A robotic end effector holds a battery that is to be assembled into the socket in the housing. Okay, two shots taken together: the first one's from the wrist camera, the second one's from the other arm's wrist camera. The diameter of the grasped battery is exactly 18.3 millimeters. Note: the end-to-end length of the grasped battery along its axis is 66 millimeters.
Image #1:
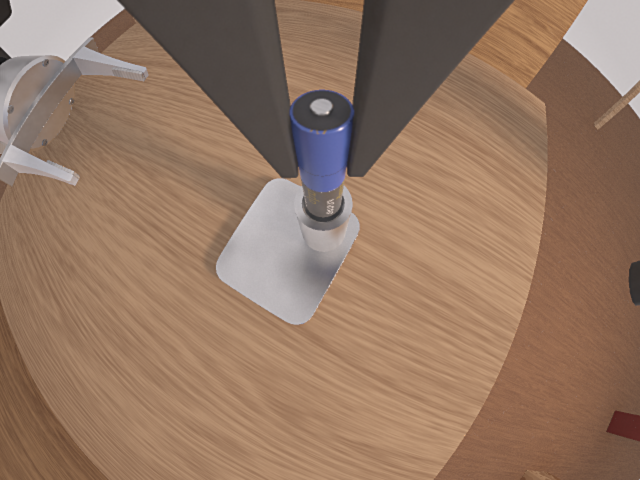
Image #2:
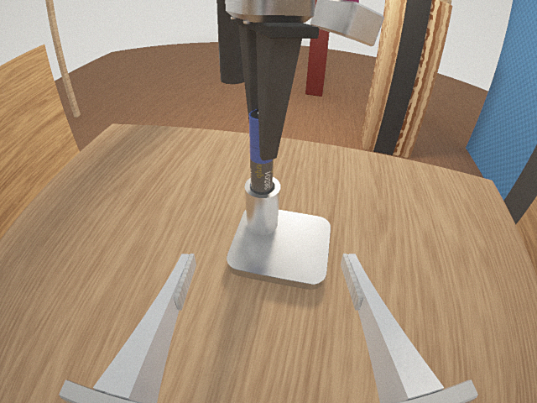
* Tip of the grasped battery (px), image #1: [323, 200]
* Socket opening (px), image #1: [323, 202]
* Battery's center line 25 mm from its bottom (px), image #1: [322, 176]
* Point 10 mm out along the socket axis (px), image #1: [323, 194]
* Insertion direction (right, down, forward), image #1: [0.01, 0.23, 0.97]
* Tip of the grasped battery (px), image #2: [261, 185]
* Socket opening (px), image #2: [262, 186]
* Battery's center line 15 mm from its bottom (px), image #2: [261, 170]
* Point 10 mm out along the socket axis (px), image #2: [262, 176]
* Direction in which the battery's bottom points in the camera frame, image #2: [-0.02, 0.72, 0.69]
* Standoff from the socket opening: 1.1 mm
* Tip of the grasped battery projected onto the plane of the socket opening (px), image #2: [261, 186]
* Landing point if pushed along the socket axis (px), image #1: [323, 201]
